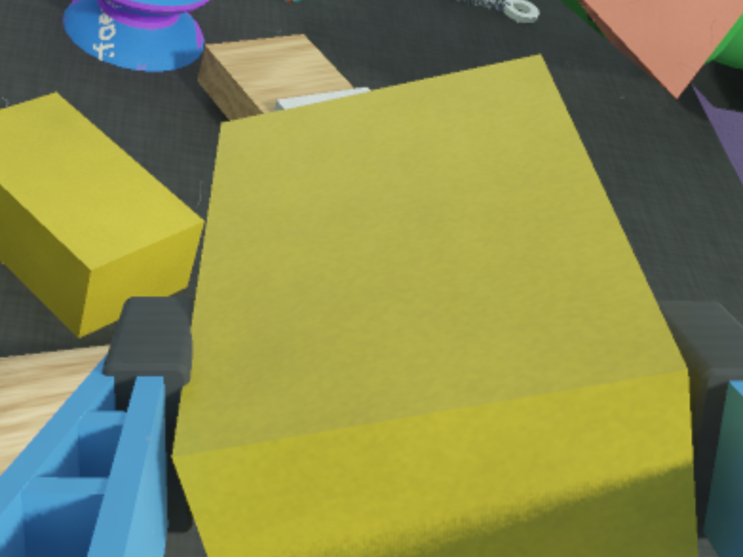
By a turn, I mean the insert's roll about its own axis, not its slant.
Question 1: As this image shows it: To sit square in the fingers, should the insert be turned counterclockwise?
no
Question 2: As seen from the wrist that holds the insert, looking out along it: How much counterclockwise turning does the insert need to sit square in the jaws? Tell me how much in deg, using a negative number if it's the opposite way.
-14
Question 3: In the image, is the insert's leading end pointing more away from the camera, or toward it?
away
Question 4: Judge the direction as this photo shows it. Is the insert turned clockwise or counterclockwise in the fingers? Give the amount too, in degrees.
counterclockwise, 14°
